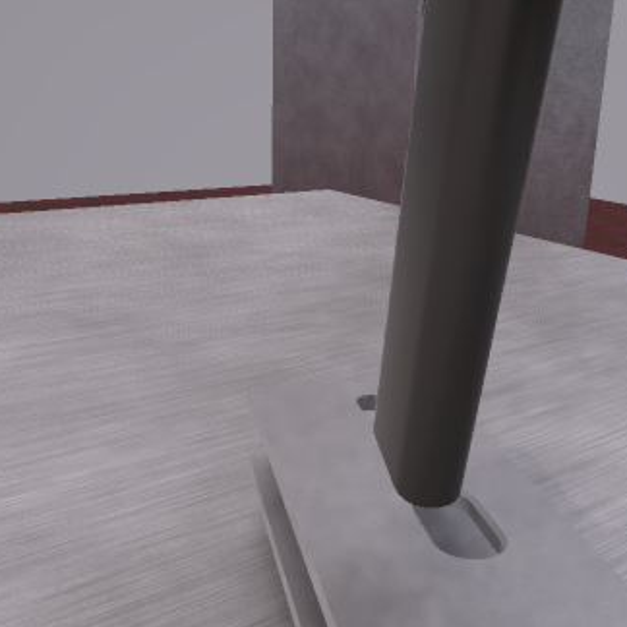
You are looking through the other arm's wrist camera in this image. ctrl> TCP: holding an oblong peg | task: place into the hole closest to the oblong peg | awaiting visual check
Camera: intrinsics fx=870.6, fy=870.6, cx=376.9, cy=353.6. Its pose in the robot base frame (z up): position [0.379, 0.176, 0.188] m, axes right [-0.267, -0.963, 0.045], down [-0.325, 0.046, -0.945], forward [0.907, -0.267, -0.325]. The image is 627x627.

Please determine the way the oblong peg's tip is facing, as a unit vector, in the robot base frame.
[0.28, -0.02, -0.96]
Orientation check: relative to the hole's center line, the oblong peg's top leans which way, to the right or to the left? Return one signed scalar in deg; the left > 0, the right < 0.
-5
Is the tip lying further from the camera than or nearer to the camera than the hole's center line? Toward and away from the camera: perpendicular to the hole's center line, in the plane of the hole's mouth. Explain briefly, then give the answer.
Tip at [415, 456], hole at [455, 519]
Gap along the axis ≈ 12.9 mm
Pushed straight in, it lands at [410, 534]
Its miss has a component of 19.0 px nearer to the camera
Scale that way ≈ 3.34 px/mm
Offset = 19.0 / 3.34 = 5.7 mm
=> nearer
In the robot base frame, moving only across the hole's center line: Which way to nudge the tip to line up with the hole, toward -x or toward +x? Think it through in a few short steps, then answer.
Move to the right ≈ 6.6 mm, along [-0.36, -0.93, 0.00]
Move further from the camera ≈ 5.7 mm, along [0.93, -0.36, 0.00]
x: 6.6 × -0.36 + 5.7 × 0.93 = 2.9 mm
=> +x
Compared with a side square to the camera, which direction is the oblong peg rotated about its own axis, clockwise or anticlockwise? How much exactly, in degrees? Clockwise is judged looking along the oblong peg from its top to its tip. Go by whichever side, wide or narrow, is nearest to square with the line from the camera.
anticlockwise, 23 degrees
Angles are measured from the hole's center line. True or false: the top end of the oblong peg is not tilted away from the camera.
True
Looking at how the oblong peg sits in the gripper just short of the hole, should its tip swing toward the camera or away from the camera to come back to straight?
Its tip should swing 16° toward the camera.
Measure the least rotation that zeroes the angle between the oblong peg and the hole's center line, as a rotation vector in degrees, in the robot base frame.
[1, 16, 0]
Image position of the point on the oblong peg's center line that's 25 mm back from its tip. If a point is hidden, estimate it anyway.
[439, 310]
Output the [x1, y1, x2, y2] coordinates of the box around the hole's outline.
[412, 487, 502, 556]
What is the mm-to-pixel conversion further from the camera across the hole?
3.2
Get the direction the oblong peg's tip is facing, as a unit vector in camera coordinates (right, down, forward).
[-0.10, 0.82, 0.57]
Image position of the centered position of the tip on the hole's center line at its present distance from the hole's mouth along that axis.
[462, 443]
